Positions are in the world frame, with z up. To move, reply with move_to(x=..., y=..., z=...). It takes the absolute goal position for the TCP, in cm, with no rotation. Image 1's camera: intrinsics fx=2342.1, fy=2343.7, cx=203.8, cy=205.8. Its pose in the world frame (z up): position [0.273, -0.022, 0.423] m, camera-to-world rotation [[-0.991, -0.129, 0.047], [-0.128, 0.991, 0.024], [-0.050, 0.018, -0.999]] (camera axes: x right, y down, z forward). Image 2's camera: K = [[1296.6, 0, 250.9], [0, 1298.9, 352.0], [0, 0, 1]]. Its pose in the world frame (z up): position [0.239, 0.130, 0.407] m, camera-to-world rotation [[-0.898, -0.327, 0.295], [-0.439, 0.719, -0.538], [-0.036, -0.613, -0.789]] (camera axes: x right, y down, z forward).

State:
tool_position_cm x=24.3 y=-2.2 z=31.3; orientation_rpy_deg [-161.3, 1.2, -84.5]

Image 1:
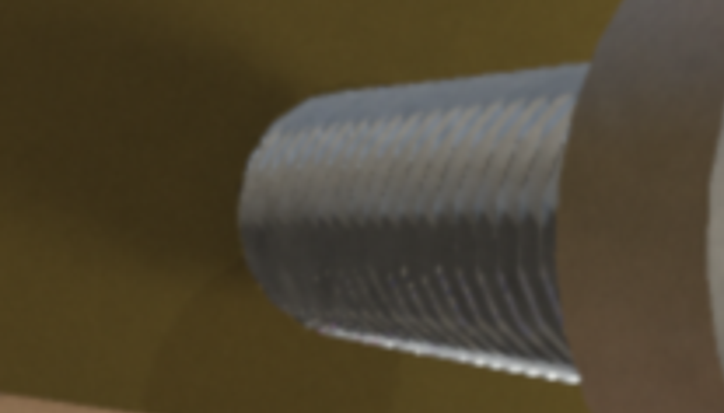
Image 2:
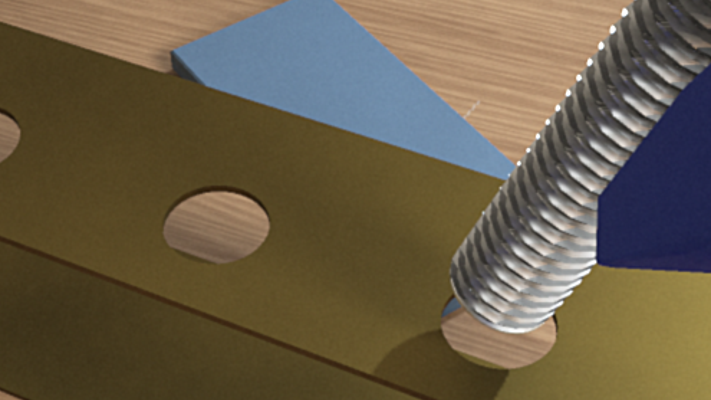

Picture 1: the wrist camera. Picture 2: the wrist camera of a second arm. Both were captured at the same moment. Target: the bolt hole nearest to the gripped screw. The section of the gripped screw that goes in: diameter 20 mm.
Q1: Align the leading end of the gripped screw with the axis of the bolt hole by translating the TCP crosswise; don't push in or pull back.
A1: move_to(x=24.2, y=-2.3, z=31.3)
